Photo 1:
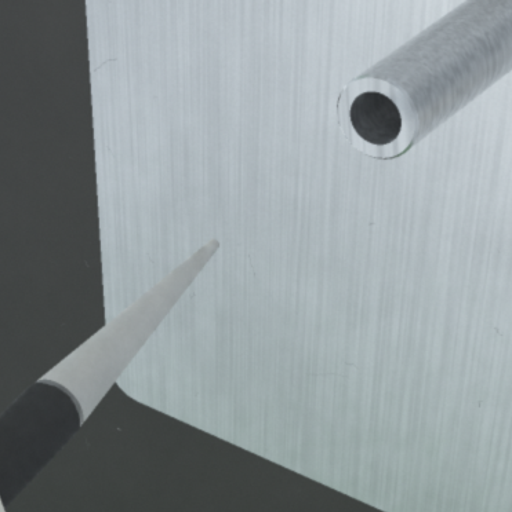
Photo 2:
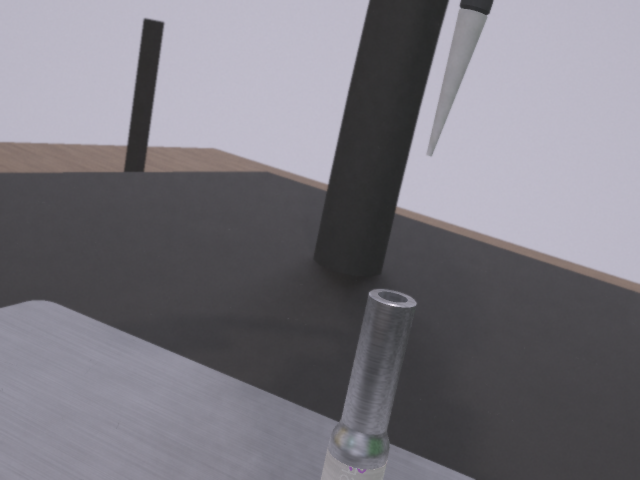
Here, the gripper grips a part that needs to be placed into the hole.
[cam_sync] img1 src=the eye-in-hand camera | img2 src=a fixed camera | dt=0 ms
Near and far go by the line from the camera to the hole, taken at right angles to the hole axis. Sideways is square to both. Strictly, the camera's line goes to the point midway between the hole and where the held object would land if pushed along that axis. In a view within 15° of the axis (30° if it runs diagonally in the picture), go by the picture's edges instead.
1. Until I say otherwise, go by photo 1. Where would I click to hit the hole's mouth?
(375,118)

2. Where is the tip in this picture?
(214,243)

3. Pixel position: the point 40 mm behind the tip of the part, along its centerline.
(45,417)

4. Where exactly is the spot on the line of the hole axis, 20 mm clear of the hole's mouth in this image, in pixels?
(299,174)

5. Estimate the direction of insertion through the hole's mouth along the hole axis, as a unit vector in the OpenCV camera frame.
[0.70, -0.50, 0.51]

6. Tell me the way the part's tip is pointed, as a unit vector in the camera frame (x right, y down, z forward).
[0.61, -0.57, 0.55]

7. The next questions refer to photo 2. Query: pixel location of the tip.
(428,155)

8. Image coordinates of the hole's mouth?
(392,297)

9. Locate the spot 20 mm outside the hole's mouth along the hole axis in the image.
(408,227)

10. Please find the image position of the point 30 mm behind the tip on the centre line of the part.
(464,42)

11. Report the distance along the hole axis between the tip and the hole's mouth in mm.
39.9 mm

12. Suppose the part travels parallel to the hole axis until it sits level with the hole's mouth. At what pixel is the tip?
(396,298)

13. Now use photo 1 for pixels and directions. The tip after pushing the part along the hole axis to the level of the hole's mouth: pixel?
(375,125)

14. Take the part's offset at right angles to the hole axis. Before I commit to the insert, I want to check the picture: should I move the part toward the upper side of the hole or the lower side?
Move it toward the upper side in the picture.

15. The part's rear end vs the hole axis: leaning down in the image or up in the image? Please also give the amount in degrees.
down, 7°

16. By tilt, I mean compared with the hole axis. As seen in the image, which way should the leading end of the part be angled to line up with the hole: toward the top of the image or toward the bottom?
bottom

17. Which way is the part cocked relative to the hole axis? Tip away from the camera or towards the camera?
away

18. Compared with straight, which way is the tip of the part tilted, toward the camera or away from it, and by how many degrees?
Away from the camera, 3°

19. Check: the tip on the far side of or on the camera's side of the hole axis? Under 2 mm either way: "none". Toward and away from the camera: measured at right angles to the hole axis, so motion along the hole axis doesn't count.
none

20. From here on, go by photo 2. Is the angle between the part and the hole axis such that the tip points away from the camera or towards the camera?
towards
